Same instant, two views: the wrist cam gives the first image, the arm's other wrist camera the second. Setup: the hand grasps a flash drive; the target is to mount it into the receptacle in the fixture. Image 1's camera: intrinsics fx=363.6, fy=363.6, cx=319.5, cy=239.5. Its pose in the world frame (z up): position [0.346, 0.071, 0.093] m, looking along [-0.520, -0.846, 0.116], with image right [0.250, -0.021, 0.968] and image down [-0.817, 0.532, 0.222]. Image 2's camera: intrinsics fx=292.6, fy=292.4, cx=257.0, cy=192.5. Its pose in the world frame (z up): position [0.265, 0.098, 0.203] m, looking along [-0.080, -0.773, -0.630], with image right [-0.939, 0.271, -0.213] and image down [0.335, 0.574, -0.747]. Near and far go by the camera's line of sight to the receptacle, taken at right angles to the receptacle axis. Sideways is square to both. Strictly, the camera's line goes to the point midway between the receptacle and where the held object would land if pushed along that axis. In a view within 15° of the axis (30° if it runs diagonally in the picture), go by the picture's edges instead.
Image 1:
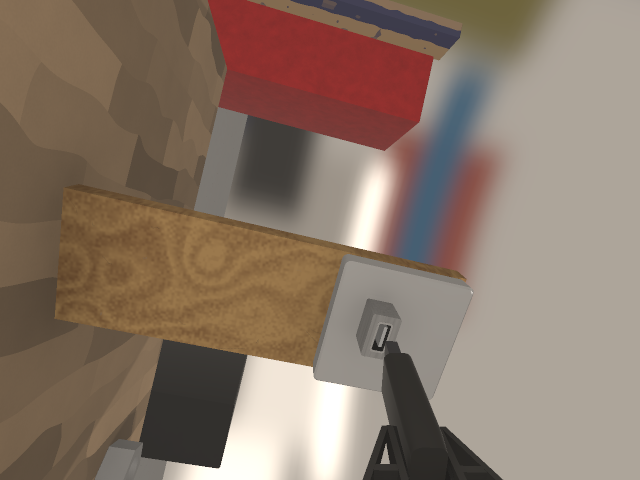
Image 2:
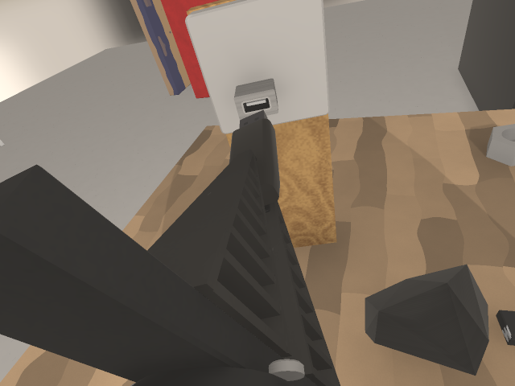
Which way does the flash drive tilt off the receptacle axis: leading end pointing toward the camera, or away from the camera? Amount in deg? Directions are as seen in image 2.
3 deg toward
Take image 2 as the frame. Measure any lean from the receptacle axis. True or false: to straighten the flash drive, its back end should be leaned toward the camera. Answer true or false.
true
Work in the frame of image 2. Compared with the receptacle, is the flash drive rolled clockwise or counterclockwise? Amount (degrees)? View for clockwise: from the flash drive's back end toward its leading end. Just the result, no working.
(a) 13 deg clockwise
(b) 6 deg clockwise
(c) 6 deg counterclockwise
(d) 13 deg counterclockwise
d
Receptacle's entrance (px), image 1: (381, 337)
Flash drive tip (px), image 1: (390, 354)
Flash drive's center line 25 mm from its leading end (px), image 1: (404, 399)
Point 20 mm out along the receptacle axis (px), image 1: (392, 366)
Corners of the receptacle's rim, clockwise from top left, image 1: (379, 323), (391, 325), (382, 351), (371, 349)
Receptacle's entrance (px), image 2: (256, 105)
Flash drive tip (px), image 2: (253, 118)
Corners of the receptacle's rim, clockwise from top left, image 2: (242, 103), (268, 97), (270, 107), (245, 112)
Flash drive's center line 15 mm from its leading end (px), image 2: (253, 136)
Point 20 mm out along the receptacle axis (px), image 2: (255, 124)
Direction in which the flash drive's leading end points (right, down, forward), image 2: [-0.01, -0.69, 0.72]
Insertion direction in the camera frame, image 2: [0.01, -0.65, 0.76]
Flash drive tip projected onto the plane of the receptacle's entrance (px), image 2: (254, 105)
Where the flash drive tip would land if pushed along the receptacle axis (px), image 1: (382, 335)
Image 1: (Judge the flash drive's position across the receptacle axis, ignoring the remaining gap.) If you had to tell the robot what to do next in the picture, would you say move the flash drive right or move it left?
I'd say move it left.
